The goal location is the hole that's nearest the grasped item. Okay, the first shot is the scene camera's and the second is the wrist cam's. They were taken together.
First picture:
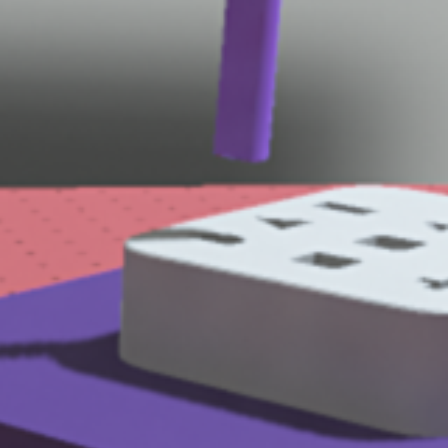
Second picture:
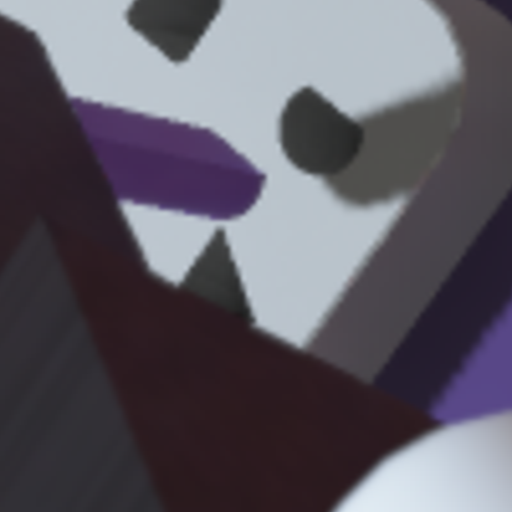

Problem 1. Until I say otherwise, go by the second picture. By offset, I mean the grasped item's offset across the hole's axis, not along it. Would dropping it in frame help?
No
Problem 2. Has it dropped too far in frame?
Yes
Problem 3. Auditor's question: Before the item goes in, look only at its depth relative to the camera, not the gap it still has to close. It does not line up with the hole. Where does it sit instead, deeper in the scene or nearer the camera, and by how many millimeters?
Deeper in the scene, 2.2 mm
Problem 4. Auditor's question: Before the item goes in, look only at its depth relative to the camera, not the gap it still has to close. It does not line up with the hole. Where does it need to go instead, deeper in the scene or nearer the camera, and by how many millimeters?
Nearer the camera, 2.2 mm
